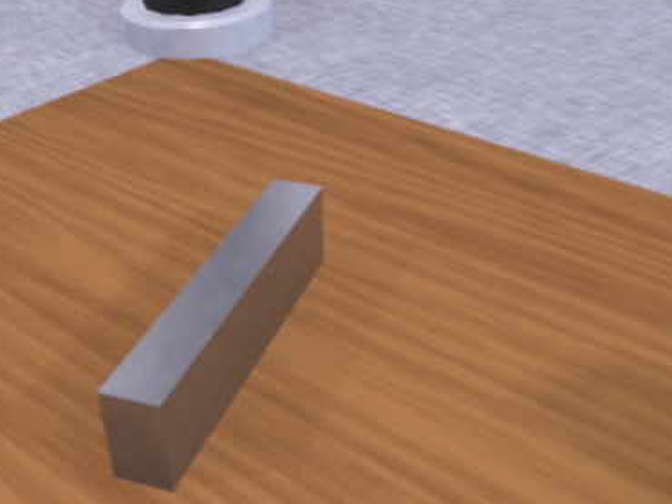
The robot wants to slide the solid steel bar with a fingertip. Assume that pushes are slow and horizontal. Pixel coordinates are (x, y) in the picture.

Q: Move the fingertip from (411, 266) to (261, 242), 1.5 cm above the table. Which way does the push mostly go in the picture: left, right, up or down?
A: left

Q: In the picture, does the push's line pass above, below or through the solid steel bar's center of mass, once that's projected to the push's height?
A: Above it

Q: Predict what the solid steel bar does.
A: It slides, and turns counterclockwise by about 20° (seen from above).
